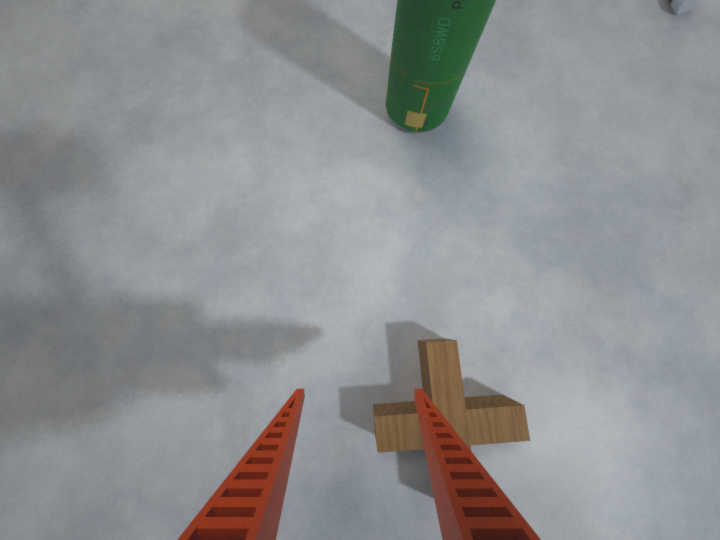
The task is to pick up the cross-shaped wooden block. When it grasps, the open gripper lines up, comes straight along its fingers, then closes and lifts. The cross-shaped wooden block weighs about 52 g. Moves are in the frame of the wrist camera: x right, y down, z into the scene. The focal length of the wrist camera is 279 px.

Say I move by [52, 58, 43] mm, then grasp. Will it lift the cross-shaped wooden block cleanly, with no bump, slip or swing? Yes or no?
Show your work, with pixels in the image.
Open fingertips: [399, 454] and [482, 454]
Their height above the table: 8 mm
Way in: clear.
The fingers overlap it by 22 mm from their tips.
Width at the pads: 19 mm
Once gripped, the pads press on it head-on.
Weight: about 52 g
Center of mass: [445, 421]
The pads can hold that.
Answer: Yes

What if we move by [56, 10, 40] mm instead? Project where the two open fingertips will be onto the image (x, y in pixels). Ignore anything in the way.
[407, 380] and [491, 380]

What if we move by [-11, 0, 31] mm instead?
[296, 369] and [384, 369]

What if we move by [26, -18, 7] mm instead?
[357, 350] and [462, 351]

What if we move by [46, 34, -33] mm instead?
[413, 524] and [558, 524]

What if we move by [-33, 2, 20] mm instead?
[252, 379] and [347, 379]

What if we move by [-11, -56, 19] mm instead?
[291, 275] and [387, 275]
